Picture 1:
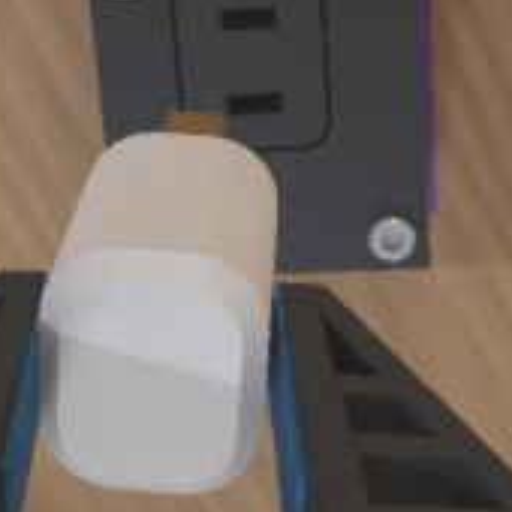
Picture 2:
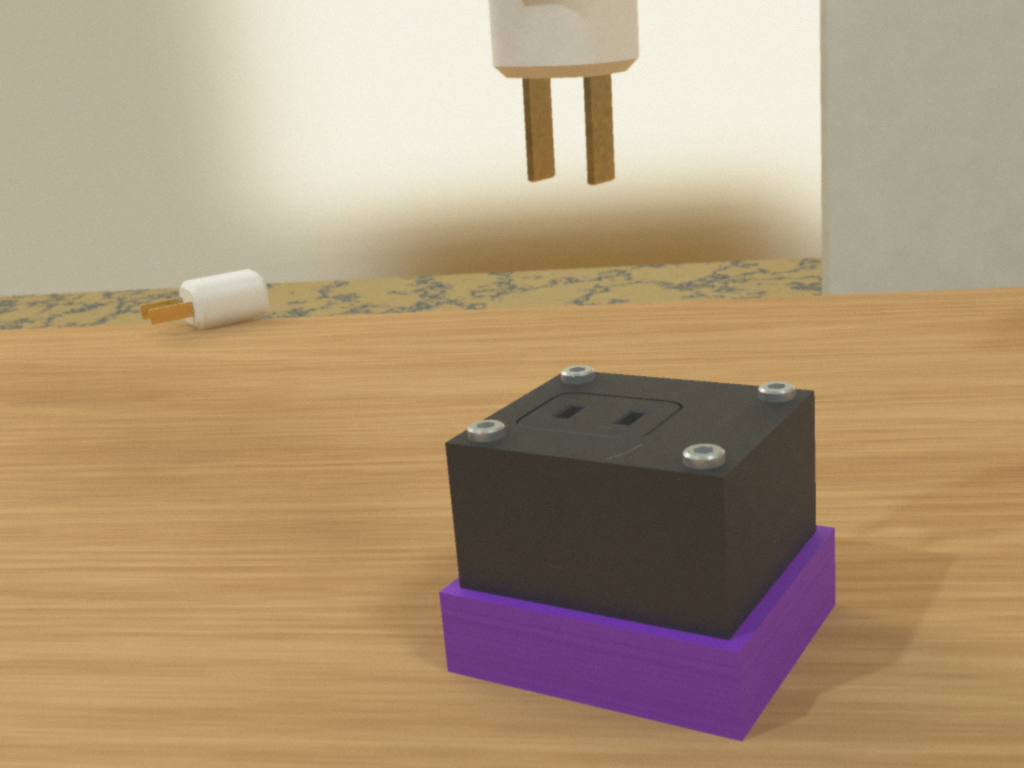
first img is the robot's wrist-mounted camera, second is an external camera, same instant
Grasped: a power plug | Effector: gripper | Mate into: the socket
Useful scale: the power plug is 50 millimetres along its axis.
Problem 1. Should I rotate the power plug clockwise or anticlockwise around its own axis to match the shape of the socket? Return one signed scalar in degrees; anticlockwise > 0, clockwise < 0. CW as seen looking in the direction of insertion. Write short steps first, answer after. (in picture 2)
Across its tip, its midline runs from (538, 179) to (605, 183)
Matched to the socket, that would run from (535, 180) to (607, 182)
So it's rolled about 7° clockwise
So: 7
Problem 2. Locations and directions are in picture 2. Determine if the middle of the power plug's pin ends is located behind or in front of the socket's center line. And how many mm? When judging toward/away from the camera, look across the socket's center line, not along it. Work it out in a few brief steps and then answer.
Picture 2: tip at (571, 181), socket at (599, 414)
Picture 1: tip at (195, 168), socket at (251, 63)
Let g be the gap along the axis, d the offset away from picture 2's camera, and s the offset to the right in picture 2
s ≈ -2.3 mm
In picture 2 it looks 40.6 mm out along the axis: 0.95 g + 0.32 d = 40.6
In picture 1 it looks -4.4 mm across the axis (right is positive): 0.75 d + 0.66 s = -4.4
Solving: g = 44.0 mm, d = -3.8 mm
So: in front, 3.8 mm
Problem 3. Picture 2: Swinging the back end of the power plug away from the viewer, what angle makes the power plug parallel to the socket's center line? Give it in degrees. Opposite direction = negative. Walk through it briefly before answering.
If it were straight, the power plug would be seen about 82° from end-on
It's seen about 82° from end-on
Its back end leans 82 - 82 = 0°
So: 0
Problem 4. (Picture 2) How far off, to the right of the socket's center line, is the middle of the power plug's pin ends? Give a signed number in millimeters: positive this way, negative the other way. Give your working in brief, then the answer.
Tip at (571, 181), socket at (599, 414)
Gap along the axis ≈ 44.1 mm
Pushed straight in, it lands at (587, 421)
Its miss has a component of 12.5 px to the left
Scale that way ≈ 5.41 px/mm
Offset = 12.5 / 5.41 = 2.3 mm
So: -2.3
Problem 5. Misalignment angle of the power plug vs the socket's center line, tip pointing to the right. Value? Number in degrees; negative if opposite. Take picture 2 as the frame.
-1
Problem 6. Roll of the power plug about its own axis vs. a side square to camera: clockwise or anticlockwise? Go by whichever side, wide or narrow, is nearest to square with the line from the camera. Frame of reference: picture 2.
clockwise
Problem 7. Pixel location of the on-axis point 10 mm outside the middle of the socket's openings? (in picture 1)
(248, 83)
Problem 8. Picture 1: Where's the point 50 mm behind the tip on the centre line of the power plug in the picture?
(148, 385)
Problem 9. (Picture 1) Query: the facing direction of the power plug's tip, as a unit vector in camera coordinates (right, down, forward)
[0.11, -0.35, 0.93]
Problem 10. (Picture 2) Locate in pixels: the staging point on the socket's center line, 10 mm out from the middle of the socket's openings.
(596, 362)
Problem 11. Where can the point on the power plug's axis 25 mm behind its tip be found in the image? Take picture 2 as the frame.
(564, 32)
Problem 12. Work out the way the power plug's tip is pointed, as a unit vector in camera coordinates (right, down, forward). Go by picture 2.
[0.06, 0.95, 0.30]
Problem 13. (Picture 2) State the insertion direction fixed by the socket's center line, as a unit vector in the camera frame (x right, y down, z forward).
[0.08, 0.95, 0.29]
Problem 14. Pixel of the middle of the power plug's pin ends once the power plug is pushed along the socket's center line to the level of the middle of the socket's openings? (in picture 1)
(220, 63)
